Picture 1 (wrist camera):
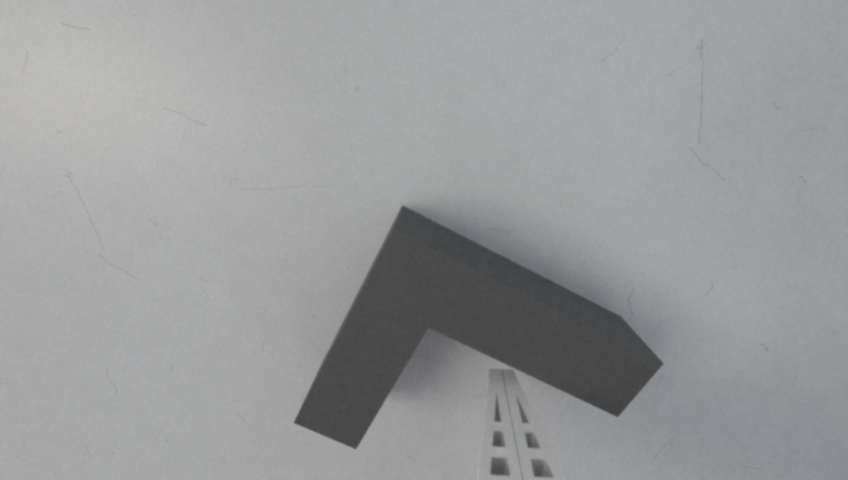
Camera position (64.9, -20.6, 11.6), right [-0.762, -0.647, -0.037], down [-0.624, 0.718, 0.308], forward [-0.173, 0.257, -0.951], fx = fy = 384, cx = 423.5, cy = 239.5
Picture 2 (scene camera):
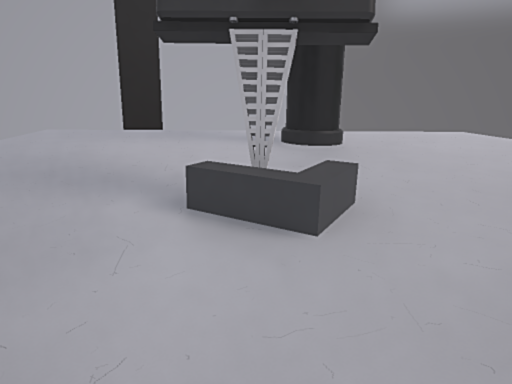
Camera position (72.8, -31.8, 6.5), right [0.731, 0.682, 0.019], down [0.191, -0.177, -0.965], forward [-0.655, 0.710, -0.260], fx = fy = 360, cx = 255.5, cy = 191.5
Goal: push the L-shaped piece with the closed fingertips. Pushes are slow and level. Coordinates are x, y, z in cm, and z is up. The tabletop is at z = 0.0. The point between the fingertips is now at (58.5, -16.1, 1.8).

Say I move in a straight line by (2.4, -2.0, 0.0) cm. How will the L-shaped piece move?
It slides, and turns counterclockwise by about 30° (seen from above).

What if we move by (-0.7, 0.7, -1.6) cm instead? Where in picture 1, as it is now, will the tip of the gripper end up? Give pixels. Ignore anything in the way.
(493, 372)

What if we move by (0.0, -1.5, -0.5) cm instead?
(531, 338)
